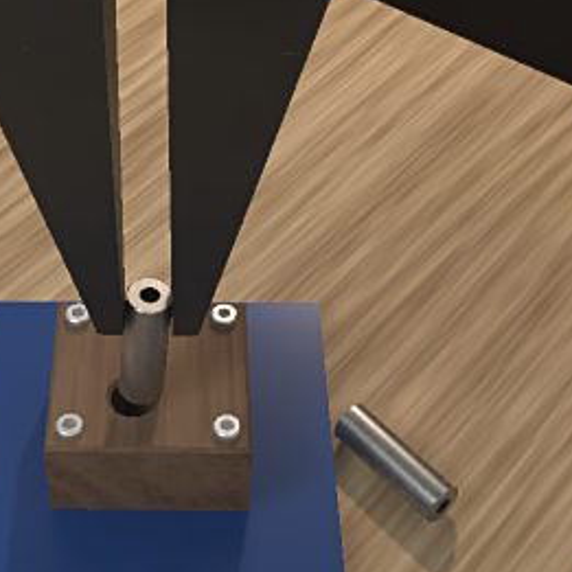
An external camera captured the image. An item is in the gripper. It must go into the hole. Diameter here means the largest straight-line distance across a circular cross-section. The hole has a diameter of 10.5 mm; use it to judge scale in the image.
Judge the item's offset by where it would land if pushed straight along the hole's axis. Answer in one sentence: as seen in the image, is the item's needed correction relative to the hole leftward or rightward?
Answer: Its needed correction is leftward.

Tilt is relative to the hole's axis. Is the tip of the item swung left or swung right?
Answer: It's swung left.

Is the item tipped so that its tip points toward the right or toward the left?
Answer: Its tip points toward the left.
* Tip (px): (140, 386)
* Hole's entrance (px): (133, 395)
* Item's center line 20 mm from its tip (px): (146, 329)
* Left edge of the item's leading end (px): (118, 386)
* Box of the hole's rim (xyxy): [110, 377, 155, 413]
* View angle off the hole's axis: 38 deg
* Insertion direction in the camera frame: [0.03, 0.74, 0.67]
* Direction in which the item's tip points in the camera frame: [-0.05, 0.74, 0.67]
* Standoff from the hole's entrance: 3.1 mm
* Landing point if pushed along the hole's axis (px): (141, 395)
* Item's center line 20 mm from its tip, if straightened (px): (138, 328)
